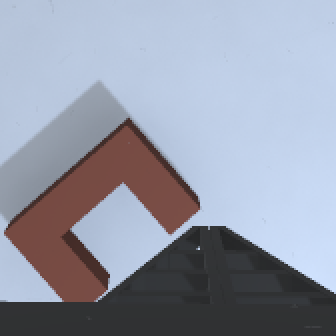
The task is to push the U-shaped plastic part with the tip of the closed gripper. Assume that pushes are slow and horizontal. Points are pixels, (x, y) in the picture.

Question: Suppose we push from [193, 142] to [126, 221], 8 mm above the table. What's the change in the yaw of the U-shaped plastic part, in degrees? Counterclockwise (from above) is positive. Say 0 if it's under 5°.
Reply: -16
